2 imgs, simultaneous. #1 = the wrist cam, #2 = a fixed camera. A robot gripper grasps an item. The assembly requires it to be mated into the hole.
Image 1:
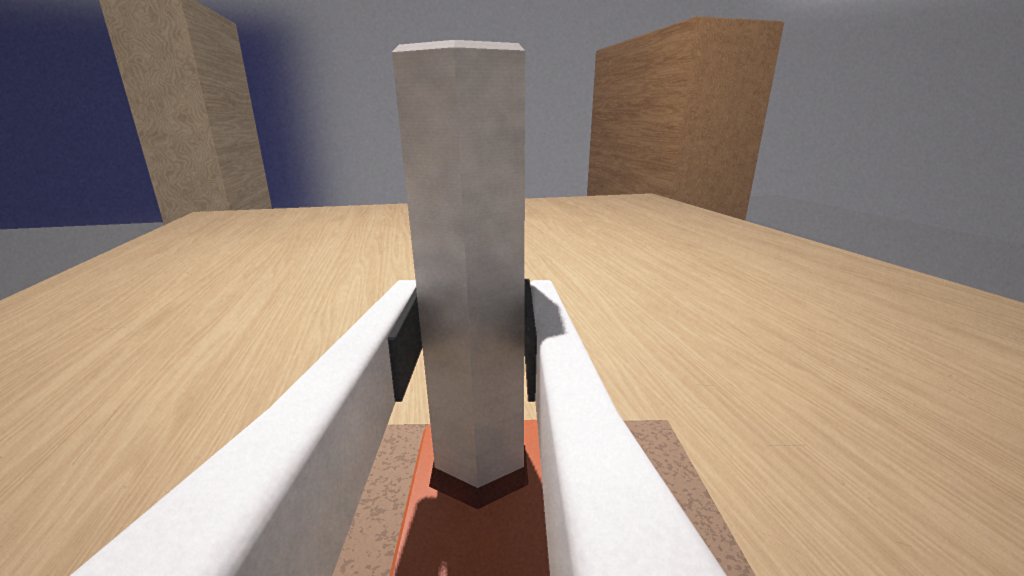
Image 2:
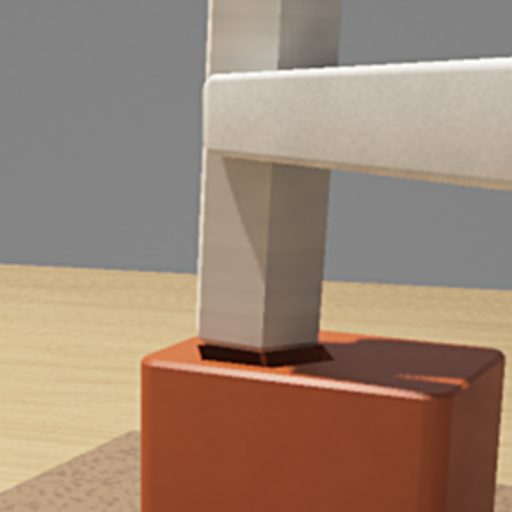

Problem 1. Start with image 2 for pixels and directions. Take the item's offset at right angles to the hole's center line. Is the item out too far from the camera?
Yes
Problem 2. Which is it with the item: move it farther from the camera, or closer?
Move it closer to the camera, 1 mm.
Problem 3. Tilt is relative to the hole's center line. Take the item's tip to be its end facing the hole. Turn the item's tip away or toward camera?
toward
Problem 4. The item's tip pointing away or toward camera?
away
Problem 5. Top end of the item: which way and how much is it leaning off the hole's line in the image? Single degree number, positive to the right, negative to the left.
2°
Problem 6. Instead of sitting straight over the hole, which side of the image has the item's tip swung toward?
Left
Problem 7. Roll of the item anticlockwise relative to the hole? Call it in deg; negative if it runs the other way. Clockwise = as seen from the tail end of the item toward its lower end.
-1
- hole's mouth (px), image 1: (479, 464)
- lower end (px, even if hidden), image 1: (481, 451)
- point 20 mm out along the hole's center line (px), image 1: (478, 403)
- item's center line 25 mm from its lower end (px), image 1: (477, 375)
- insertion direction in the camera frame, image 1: [0.00, 0.93, 0.36]
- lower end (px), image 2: (255, 337)
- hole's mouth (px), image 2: (264, 352)
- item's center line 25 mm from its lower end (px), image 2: (262, 210)
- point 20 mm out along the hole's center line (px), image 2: (266, 251)
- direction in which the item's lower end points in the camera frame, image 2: [-0.04, 0.96, 0.29]
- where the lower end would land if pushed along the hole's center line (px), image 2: (255, 350)
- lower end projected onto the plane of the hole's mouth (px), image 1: (481, 459)
